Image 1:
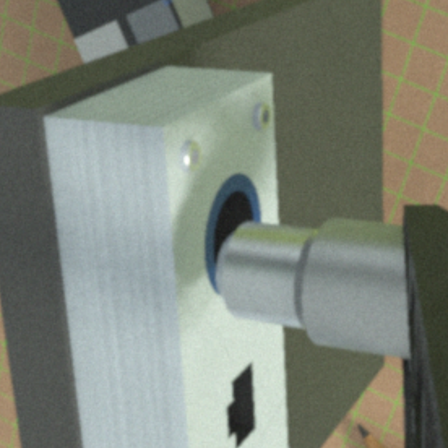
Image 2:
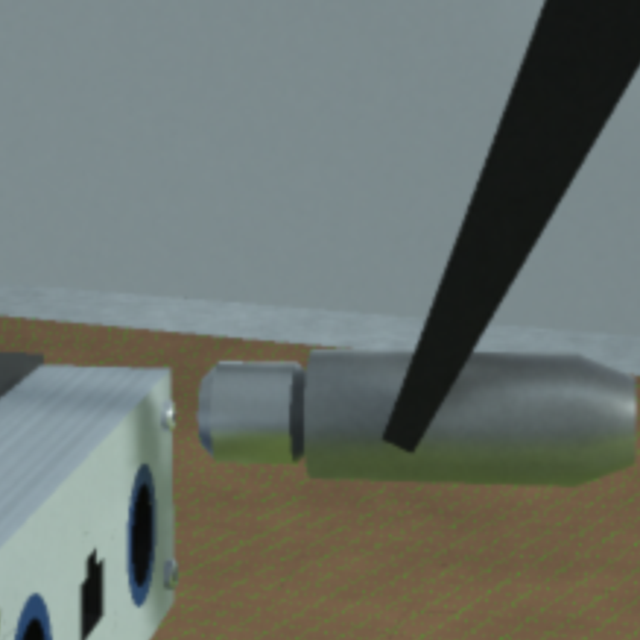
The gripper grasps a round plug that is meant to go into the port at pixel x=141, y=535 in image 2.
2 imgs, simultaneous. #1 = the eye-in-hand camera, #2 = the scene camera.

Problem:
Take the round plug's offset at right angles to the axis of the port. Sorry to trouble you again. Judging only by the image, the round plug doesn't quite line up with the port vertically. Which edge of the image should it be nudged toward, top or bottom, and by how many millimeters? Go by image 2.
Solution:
Bottom, 16.4 mm
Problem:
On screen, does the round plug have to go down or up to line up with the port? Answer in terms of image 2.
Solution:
Down
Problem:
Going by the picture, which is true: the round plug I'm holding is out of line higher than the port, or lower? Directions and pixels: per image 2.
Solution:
higher
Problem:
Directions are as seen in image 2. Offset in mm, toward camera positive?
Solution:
2.0 mm
